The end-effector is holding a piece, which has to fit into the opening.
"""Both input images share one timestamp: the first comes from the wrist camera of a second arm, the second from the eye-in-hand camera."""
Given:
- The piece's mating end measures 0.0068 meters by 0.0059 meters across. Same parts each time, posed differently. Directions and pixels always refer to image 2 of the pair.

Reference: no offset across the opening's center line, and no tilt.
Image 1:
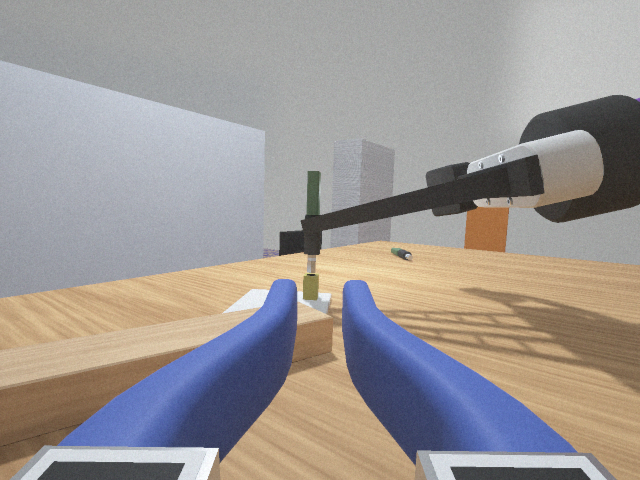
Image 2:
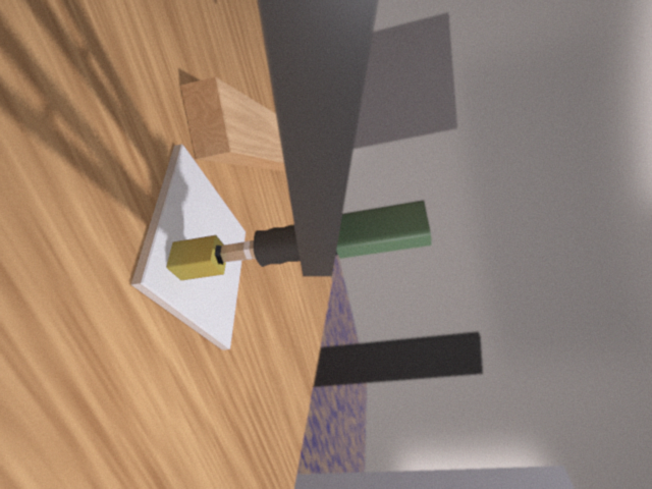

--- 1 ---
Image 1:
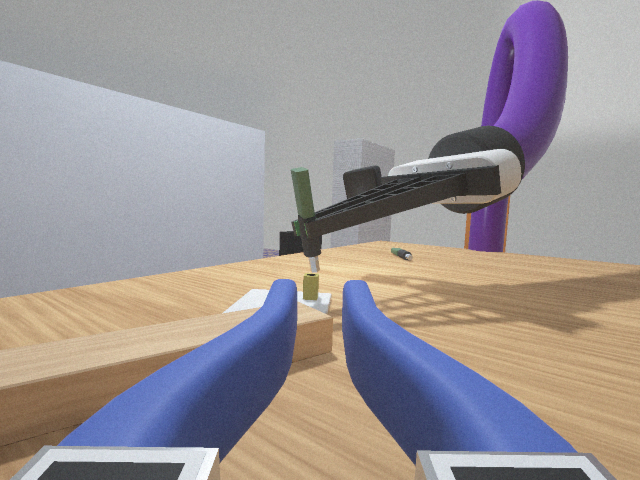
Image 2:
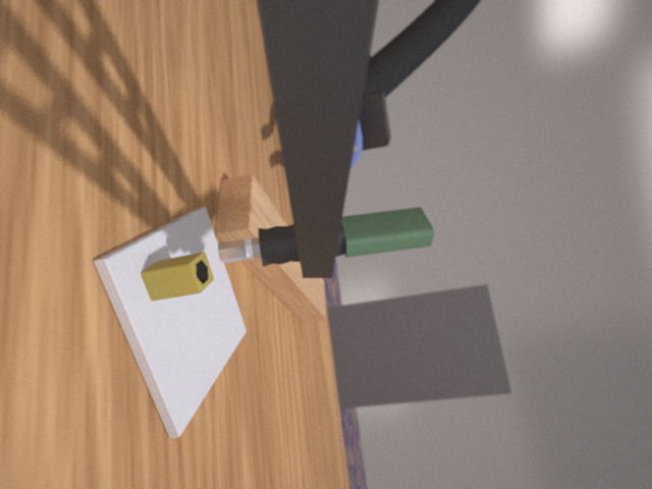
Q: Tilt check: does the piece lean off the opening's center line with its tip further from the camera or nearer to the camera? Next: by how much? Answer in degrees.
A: 18° nearer

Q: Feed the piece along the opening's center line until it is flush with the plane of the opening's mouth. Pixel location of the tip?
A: (207,255)

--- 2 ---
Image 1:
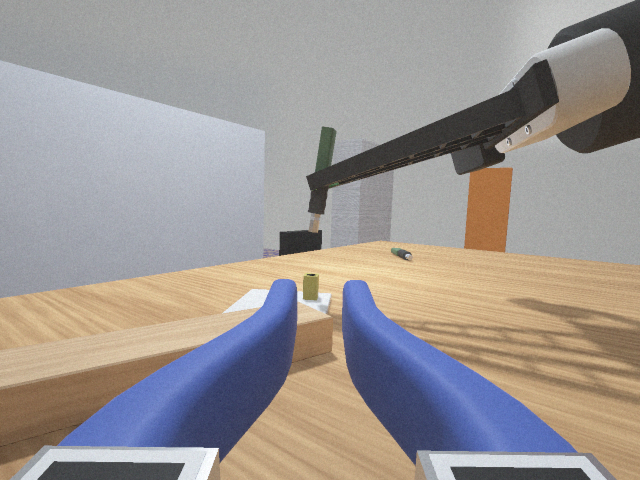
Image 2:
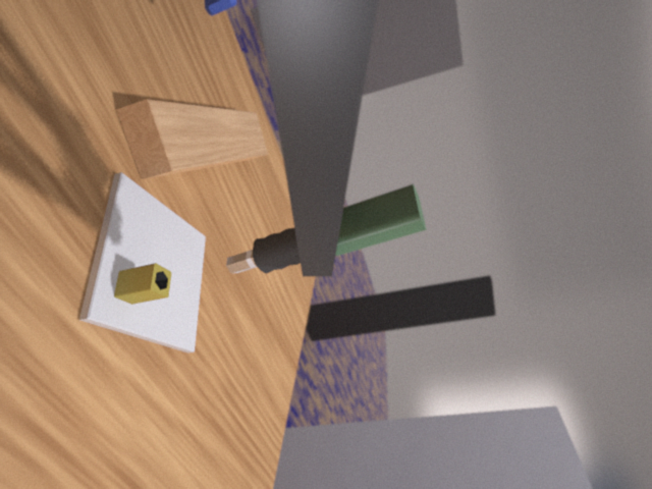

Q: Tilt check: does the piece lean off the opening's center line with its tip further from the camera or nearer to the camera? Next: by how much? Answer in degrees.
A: 6° further

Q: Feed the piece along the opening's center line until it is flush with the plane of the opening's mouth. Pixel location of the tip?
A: (161,280)

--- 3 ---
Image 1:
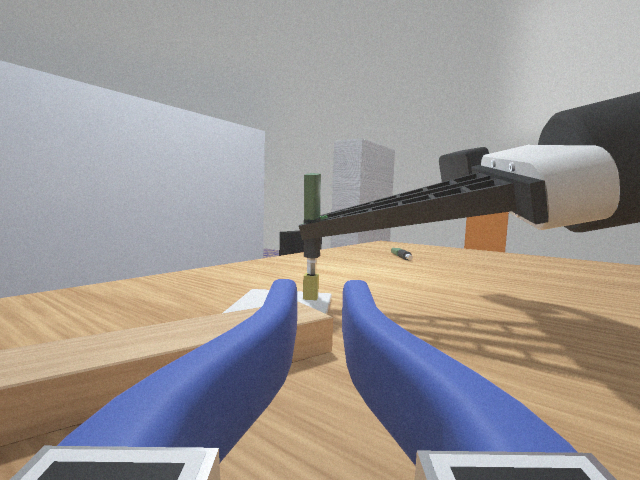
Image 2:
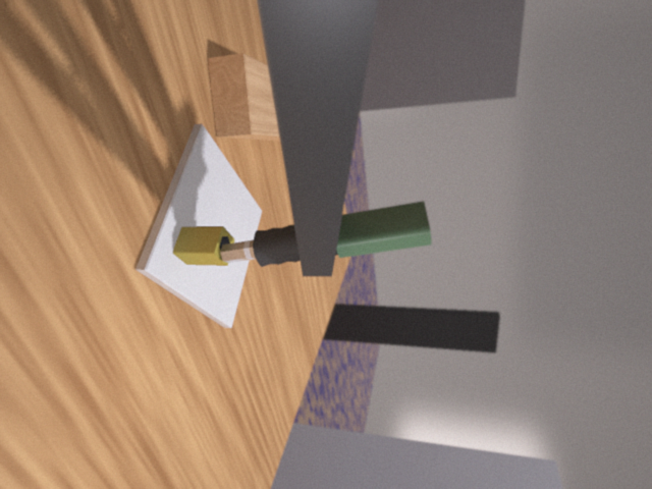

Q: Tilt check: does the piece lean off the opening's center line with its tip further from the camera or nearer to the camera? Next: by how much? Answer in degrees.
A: 5° nearer

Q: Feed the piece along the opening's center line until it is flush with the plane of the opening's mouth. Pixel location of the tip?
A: (223,254)

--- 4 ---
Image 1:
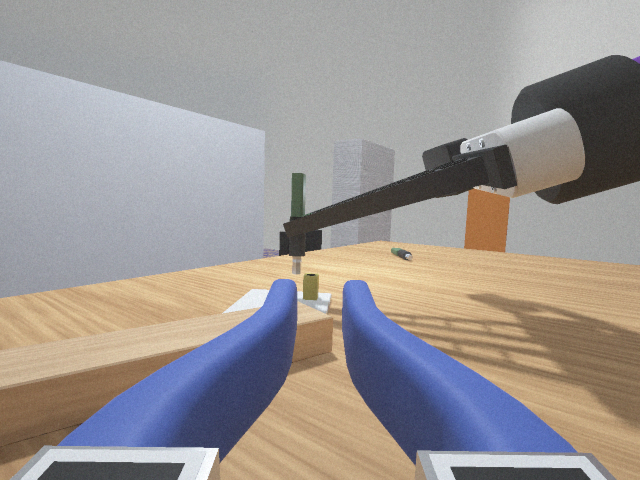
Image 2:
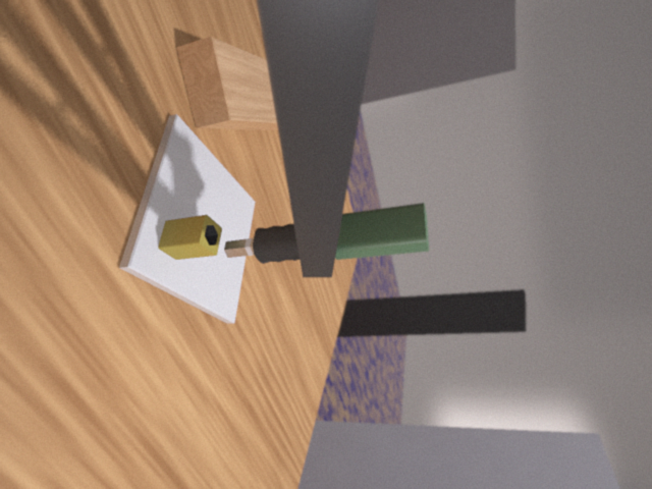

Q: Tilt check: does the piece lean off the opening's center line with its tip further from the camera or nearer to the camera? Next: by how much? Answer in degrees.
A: 0°

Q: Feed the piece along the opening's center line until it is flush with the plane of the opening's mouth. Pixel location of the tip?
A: (228,249)

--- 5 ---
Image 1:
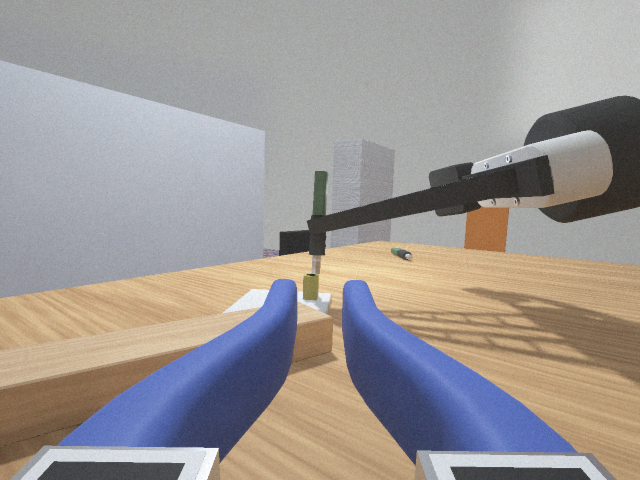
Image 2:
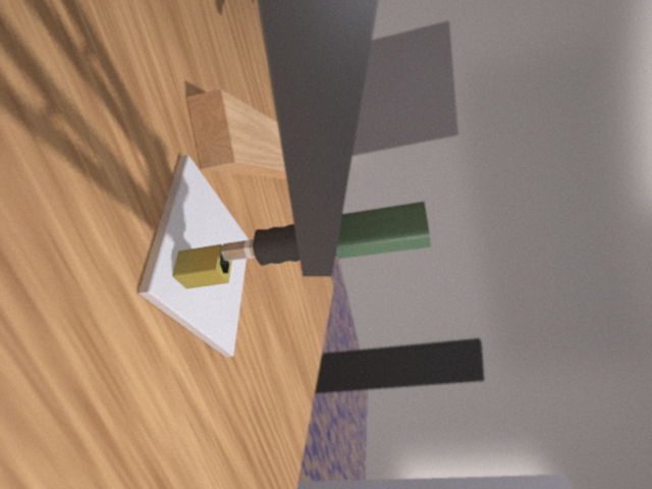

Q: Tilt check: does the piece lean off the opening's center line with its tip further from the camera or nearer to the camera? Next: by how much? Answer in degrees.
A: 2° further

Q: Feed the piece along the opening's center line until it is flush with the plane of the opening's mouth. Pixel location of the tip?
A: (221,253)
